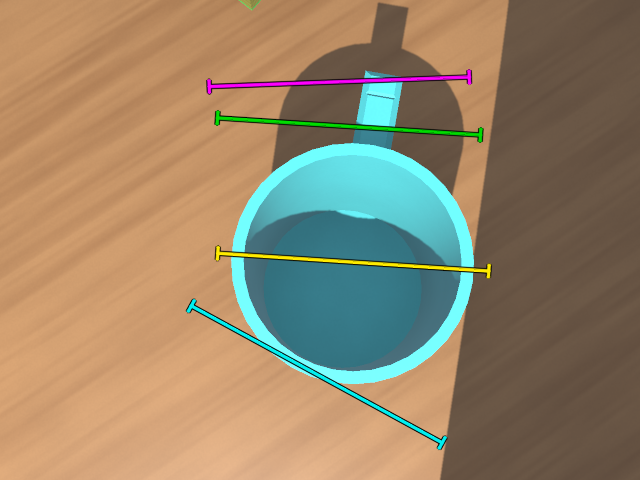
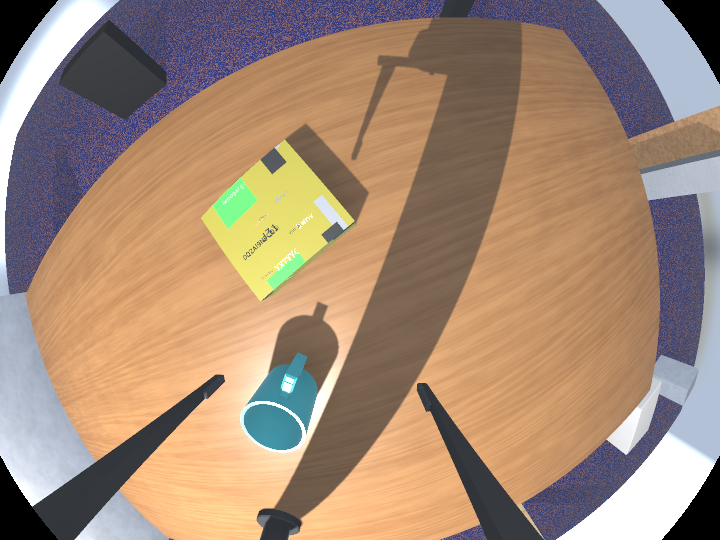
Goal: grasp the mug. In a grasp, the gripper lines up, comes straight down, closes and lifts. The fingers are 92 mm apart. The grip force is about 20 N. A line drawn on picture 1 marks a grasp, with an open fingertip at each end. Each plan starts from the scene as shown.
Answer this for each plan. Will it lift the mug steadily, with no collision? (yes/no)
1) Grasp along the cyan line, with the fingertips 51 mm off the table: no
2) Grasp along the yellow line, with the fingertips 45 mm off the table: yes
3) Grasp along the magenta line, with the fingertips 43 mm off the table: no
